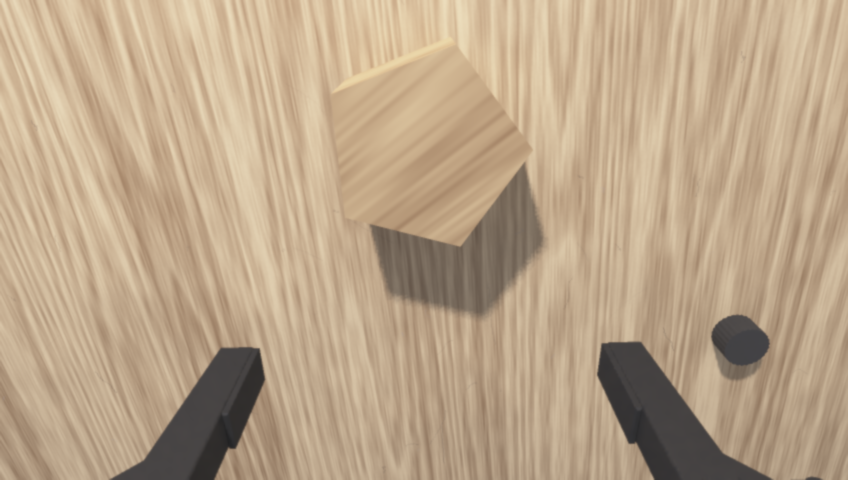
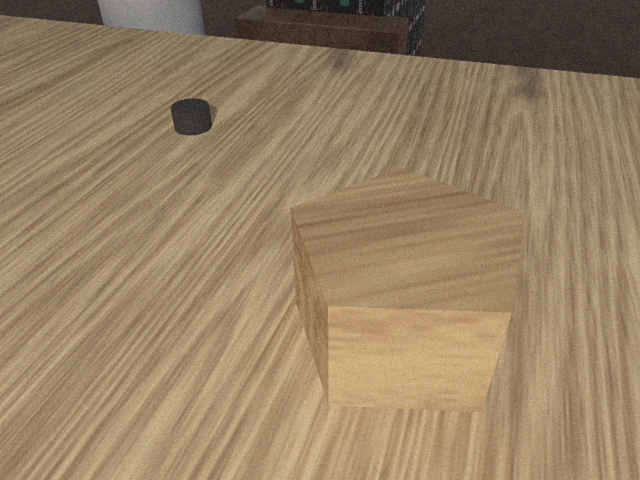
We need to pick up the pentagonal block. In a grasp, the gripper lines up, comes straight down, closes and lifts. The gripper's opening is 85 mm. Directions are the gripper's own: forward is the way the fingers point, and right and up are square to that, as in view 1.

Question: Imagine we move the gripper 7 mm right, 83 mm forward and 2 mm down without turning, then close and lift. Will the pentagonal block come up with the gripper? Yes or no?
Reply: No

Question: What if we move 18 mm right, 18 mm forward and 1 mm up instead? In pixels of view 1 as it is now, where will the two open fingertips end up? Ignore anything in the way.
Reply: (344, 319) and (643, 315)

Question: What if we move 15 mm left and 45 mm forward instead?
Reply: (255, 279) and (512, 275)

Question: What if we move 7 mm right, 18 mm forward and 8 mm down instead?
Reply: (309, 347) and (602, 343)

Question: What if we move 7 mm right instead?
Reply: (290, 363) and (626, 358)

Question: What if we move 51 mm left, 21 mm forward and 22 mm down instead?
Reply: (126, 379) and (402, 376)

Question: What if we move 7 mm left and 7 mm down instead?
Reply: (239, 385) and (567, 381)

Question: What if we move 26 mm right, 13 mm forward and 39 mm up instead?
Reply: (360, 198) and (709, 192)
